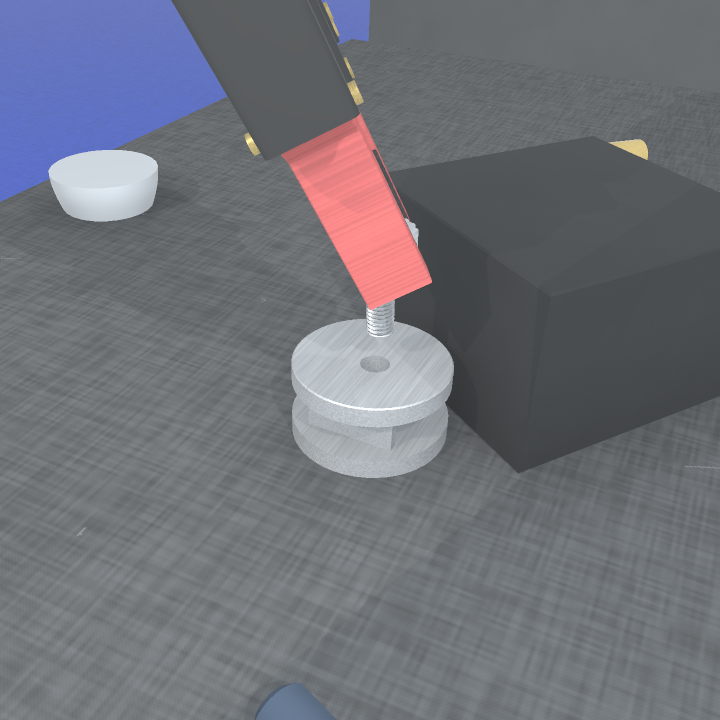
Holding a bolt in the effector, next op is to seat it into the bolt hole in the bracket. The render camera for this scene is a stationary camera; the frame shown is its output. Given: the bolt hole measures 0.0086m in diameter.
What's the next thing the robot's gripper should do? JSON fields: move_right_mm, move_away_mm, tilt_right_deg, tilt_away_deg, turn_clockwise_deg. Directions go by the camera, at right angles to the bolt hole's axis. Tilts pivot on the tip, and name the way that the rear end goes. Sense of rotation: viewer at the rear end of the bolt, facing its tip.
{"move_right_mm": -0.9, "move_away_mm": -1.0, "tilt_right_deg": 2, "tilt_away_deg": 3, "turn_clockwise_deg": 0}
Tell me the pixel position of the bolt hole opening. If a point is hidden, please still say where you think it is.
[375, 363]
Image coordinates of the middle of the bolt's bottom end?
[380, 330]
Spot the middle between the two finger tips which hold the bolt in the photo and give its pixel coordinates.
[389, 257]
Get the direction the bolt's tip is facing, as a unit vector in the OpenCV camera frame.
[0.00, 0.80, 0.59]
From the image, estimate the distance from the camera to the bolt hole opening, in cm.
23.9 cm
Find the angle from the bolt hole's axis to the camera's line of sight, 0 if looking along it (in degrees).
56°
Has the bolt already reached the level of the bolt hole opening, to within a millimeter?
No
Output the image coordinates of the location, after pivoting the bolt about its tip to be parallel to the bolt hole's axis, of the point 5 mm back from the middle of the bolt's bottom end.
[380, 315]
